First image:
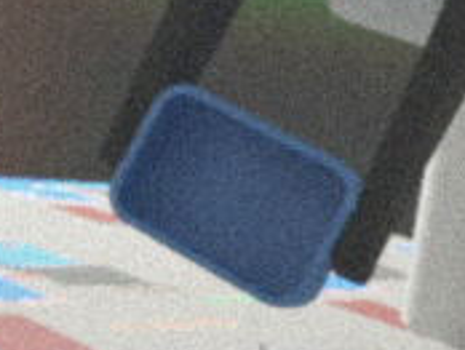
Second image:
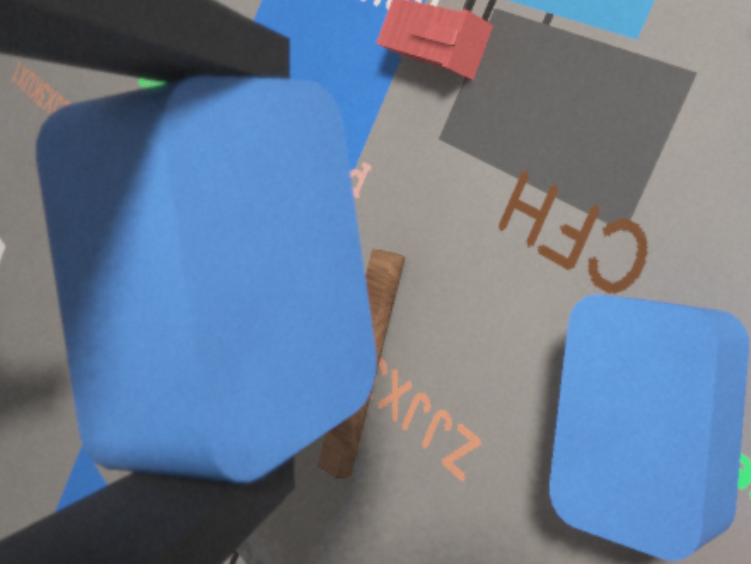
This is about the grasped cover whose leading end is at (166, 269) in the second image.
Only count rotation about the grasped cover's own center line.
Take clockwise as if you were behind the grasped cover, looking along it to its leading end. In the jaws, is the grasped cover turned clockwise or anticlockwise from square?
anticlockwise

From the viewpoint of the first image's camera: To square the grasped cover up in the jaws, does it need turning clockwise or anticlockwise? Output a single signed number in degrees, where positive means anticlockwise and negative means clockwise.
5.6

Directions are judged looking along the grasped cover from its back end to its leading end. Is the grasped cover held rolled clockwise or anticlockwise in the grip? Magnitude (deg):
anticlockwise, 5.6 degrees
